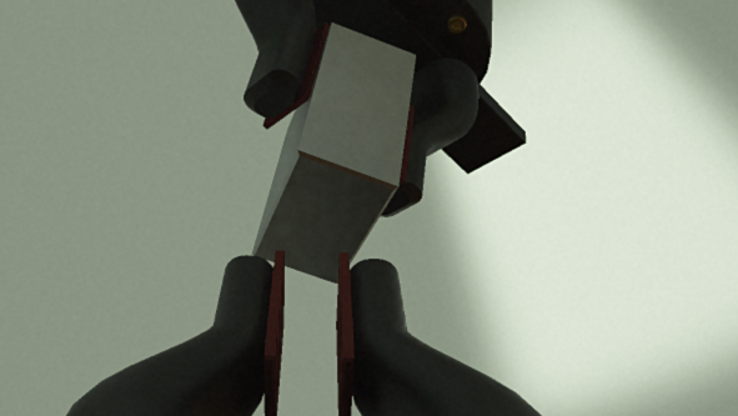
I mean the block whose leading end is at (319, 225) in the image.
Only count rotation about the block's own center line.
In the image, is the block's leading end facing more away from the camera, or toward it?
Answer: toward
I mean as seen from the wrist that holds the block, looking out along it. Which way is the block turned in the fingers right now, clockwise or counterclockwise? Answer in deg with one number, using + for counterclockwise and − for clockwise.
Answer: -26
